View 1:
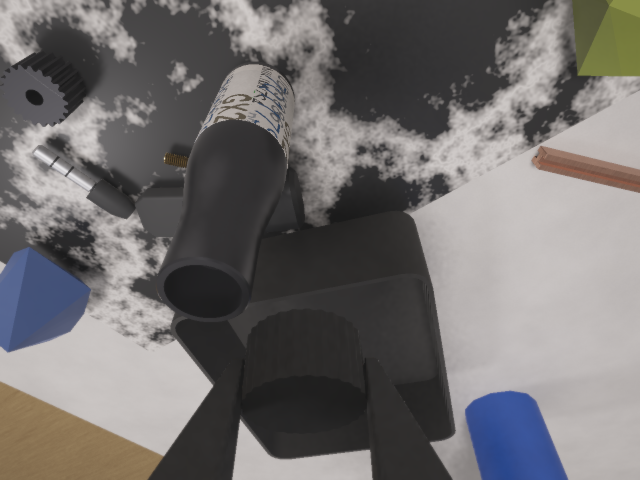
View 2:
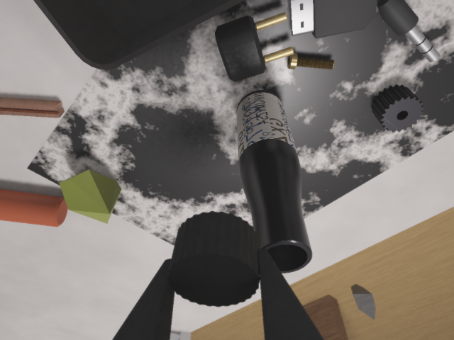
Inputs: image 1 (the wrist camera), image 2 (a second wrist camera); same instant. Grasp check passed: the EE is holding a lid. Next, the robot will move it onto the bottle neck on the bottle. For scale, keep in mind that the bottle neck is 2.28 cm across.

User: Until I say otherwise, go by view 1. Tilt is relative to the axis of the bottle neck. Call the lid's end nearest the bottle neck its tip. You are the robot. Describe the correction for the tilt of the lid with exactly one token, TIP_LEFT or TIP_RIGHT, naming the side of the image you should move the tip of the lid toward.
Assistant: TIP_RIGHT
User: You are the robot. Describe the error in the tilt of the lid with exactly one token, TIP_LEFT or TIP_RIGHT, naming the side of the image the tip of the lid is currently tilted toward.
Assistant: TIP_LEFT
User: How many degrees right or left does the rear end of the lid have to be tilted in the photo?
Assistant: 3° left.
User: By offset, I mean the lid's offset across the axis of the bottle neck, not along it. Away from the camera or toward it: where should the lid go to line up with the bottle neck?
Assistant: Toward it
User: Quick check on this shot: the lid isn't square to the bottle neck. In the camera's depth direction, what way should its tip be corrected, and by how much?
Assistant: Away from the camera, 3°
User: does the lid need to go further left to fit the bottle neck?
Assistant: yes
